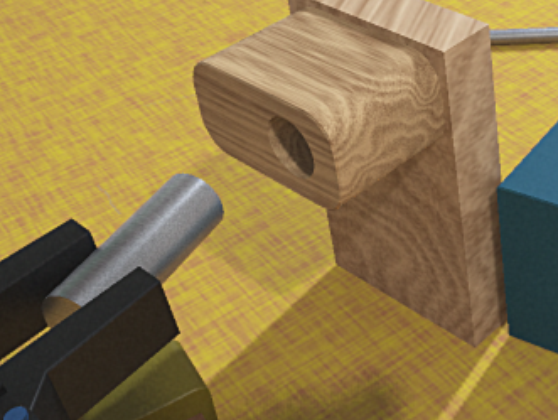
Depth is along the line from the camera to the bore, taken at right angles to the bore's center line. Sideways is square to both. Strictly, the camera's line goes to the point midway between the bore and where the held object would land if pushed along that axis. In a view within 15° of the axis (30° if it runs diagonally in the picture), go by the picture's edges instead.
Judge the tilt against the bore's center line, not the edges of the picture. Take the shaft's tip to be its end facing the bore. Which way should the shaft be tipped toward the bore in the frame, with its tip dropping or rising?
dropping

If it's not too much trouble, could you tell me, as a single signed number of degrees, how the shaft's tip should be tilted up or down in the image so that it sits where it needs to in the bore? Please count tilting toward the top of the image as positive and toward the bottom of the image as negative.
-12°

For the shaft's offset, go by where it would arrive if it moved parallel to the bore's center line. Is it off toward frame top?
Yes

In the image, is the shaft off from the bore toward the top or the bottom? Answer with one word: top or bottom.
top

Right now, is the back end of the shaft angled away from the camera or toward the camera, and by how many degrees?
Toward the camera, 14 degrees

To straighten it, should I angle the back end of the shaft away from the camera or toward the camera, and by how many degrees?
Away from the camera, 14 degrees

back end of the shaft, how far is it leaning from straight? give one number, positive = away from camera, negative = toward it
-14°
